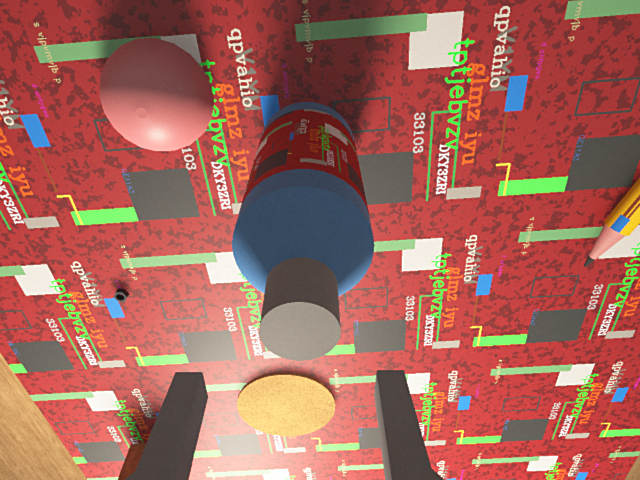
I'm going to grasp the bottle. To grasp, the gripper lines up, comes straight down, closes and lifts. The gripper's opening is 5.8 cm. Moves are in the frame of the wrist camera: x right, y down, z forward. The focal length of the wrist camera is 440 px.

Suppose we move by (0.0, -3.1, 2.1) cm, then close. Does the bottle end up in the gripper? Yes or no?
Yes

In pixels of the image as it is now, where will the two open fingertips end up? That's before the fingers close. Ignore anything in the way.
(220, 288) and (368, 287)

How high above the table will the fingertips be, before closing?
14.1 cm

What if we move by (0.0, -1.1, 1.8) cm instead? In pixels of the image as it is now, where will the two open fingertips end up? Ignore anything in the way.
(217, 340) and (369, 339)

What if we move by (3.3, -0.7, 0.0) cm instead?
(302, 365) and (471, 363)
